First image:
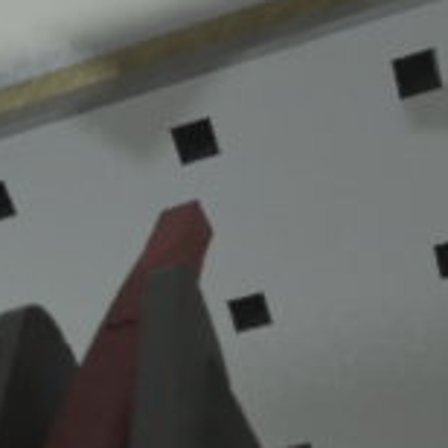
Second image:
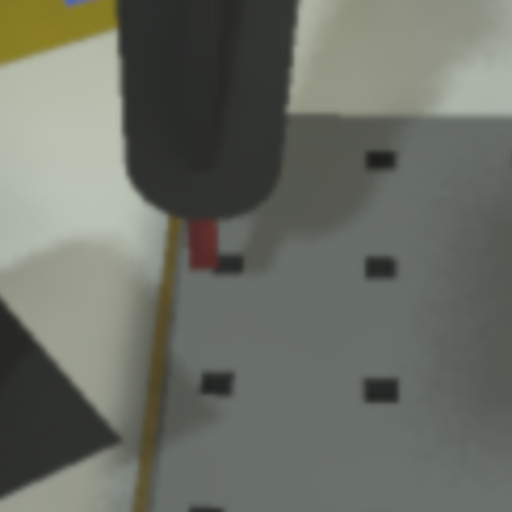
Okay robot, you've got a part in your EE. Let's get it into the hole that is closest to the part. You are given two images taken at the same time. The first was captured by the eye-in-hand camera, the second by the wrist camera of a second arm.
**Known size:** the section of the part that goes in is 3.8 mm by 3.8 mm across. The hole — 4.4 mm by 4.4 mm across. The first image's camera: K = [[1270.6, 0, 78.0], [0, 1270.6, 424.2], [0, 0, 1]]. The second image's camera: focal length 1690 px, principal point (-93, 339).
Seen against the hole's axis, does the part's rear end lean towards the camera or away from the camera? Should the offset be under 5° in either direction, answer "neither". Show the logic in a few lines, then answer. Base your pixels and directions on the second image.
If it were straight, the part would be seen about 46° from end-on
It's seen about 35° from end-on
Its rear end leans 46 - 35 = 11° towards the camera, so its tip points away from the camera
=> Towards
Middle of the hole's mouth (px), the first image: (195, 141)
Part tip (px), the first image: (188, 220)
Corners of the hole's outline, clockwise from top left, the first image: (170, 129), (208, 117), (219, 153), (182, 164)
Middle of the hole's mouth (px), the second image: (217, 383)
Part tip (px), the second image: (203, 258)
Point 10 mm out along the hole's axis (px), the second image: (215, 334)
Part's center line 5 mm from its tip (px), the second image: (202, 236)
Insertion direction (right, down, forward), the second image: [0.15, 0.69, 0.71]
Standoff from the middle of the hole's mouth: 24.5 mm
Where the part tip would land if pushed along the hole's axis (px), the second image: (206, 382)
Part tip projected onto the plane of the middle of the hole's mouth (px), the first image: (192, 129)
